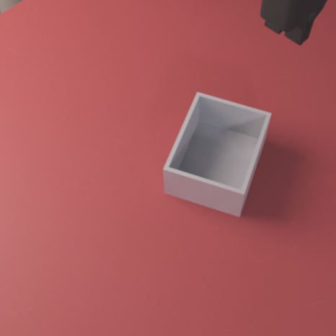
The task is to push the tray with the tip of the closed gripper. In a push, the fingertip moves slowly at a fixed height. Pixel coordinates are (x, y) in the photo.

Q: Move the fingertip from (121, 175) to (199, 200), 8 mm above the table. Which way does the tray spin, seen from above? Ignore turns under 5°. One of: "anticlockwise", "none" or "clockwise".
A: anticlockwise
